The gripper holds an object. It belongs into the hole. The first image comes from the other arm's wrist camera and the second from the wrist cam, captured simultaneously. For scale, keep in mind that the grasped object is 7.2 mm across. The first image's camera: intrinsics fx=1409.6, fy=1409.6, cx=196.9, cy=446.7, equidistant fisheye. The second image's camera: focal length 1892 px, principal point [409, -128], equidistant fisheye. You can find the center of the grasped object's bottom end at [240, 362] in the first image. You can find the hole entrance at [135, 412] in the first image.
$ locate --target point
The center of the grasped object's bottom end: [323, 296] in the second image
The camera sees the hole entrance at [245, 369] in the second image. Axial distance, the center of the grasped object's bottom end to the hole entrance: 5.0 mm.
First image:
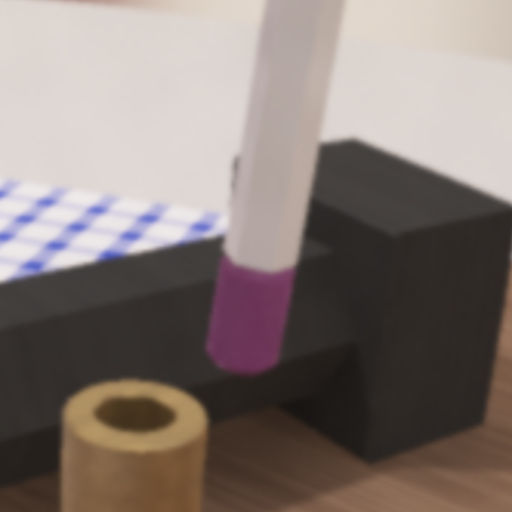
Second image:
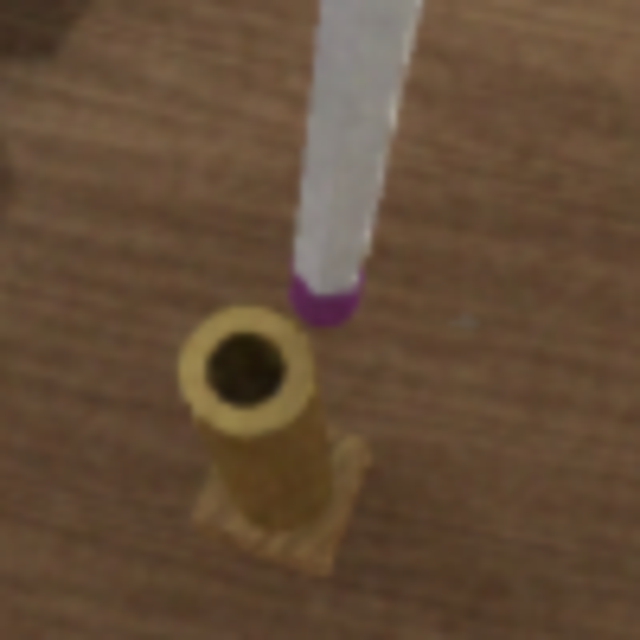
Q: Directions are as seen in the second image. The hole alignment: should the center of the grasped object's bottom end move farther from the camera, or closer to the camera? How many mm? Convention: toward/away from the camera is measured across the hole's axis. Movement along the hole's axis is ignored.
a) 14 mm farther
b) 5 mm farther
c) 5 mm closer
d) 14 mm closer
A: c
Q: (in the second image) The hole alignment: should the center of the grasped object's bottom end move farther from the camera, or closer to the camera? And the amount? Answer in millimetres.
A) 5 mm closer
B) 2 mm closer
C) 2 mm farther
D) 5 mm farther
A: A
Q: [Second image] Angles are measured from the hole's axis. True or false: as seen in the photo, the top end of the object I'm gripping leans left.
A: False
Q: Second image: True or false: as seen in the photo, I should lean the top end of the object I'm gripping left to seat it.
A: True
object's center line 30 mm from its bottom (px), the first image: [291, 76]
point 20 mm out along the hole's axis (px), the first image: [145, 224]
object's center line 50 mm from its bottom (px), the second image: [353, 114]
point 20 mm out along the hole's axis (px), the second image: [229, 316]
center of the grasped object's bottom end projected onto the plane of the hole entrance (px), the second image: [325, 310]
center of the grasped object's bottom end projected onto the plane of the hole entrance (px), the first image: [236, 405]
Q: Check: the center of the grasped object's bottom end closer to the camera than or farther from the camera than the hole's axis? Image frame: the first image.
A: farther
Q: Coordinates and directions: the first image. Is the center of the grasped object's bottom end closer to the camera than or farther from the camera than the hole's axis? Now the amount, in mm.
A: farther, 3 mm
